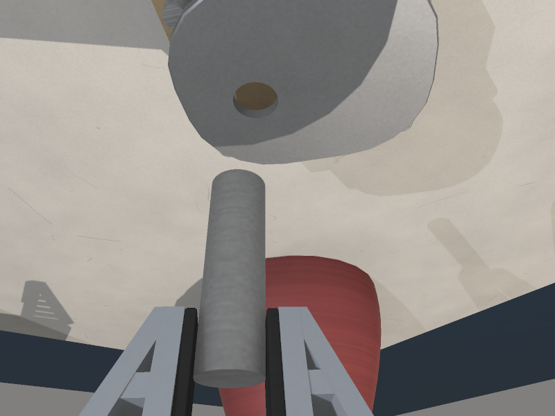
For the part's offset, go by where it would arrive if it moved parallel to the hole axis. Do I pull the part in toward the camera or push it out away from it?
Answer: Push it out away from the camera, 1 mm.
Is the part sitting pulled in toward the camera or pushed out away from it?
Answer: Pulled in toward the camera, 1 mm.
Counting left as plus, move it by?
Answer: -3 mm
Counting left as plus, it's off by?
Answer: 3 mm
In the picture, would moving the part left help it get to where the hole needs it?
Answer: No
